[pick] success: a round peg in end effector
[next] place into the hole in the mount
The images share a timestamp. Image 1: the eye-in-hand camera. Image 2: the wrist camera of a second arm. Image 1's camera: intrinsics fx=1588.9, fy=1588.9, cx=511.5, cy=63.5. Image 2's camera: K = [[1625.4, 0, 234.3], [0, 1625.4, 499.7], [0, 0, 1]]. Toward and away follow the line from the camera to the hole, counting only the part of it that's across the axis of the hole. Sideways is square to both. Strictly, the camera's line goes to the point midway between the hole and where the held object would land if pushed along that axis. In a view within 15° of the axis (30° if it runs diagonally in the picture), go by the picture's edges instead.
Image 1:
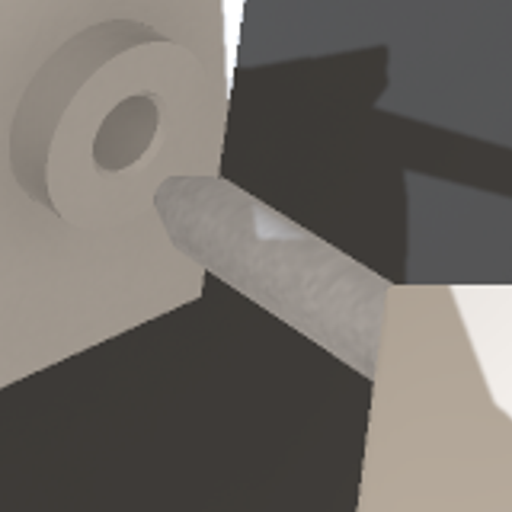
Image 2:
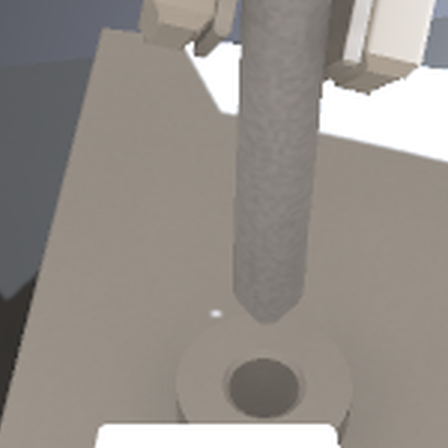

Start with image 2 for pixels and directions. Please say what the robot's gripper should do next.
Move the round peg 3 mm nearer to the camera. Then guide it straight in.
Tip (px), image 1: [168, 192]
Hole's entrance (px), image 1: [131, 136]
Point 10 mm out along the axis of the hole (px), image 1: [221, 192]
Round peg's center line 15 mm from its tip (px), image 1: [315, 287]
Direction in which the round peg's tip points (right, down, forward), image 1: [-0.78, -0.40, 0.48]
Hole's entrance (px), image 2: [264, 384]
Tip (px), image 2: [266, 311]
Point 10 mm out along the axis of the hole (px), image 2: [268, 318]
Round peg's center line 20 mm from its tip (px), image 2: [276, 155]
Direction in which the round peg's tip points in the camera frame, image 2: [-0.02, 0.50, 0.87]
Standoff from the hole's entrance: 7 mm
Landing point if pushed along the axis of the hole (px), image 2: [263, 359]
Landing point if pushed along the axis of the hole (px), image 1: [103, 151]

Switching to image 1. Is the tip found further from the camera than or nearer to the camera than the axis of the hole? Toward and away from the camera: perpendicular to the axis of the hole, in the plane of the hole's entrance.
Nearer

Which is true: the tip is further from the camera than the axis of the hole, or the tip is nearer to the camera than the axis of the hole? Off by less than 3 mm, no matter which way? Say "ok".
ok
